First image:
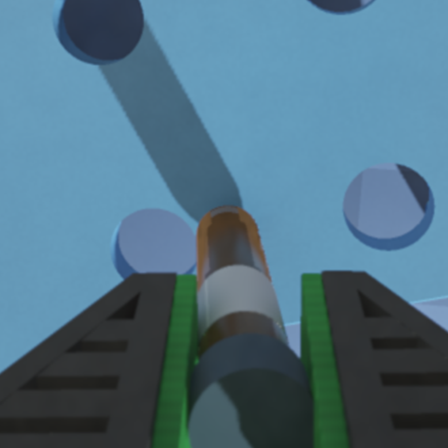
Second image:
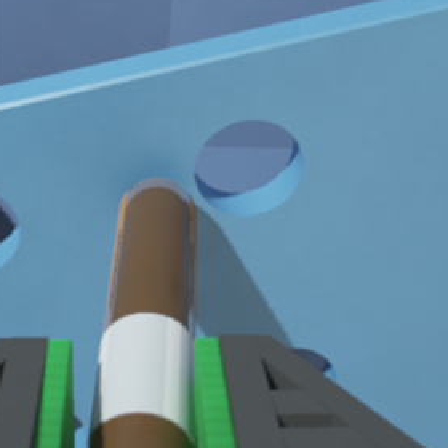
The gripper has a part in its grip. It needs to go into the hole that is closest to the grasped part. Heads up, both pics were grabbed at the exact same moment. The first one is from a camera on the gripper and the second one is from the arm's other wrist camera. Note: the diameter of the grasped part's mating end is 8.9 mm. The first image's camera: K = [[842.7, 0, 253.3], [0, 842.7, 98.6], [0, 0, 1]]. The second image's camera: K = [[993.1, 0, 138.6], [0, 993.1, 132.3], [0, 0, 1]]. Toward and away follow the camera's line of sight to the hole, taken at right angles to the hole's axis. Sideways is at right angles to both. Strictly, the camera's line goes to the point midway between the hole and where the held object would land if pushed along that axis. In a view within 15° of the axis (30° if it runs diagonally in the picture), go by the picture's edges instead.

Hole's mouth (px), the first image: (154, 250)
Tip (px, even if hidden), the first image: (227, 234)
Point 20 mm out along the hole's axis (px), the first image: (125, 308)
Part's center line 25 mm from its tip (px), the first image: (237, 303)
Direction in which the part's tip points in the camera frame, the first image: [-0.07, -0.15, 0.99]
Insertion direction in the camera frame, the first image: [0.06, -0.17, 0.98]
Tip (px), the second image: (158, 208)
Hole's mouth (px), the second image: (248, 169)
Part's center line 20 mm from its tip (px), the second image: (150, 317)
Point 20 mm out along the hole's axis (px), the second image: (284, 267)
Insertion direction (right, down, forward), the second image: [-0.08, -0.46, 0.88]
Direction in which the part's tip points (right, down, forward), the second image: [0.06, -0.47, 0.88]
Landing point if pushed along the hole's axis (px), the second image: (156, 198)
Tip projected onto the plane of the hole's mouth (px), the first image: (228, 229)
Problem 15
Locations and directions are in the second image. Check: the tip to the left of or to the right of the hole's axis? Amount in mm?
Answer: 11.4 mm left
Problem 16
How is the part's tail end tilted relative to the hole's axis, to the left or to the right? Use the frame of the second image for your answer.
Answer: Left
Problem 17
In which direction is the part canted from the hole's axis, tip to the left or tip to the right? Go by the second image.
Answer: Right
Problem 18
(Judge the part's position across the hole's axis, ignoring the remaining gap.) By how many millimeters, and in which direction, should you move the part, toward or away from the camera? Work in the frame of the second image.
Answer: 0.6 mm toward the camera
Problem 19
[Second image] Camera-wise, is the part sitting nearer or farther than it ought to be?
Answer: farther
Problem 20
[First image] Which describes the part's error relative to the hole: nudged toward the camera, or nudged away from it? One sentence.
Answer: It's nudged toward the camera.
